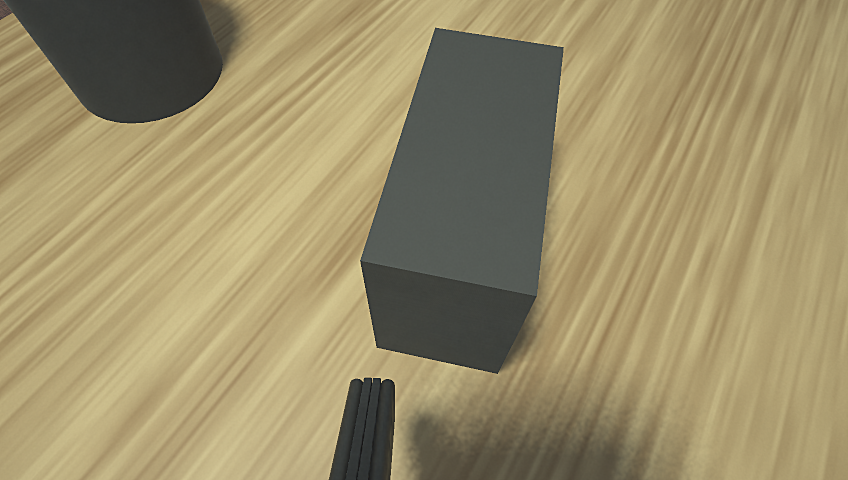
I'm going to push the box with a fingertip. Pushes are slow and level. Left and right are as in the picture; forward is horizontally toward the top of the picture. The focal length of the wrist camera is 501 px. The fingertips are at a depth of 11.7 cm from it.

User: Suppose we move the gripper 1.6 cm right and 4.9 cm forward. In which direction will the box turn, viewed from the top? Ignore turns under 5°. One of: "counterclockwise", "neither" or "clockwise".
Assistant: neither

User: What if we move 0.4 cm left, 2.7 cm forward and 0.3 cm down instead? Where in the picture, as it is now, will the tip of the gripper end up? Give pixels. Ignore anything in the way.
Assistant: (362, 300)

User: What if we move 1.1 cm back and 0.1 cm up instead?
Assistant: (370, 450)
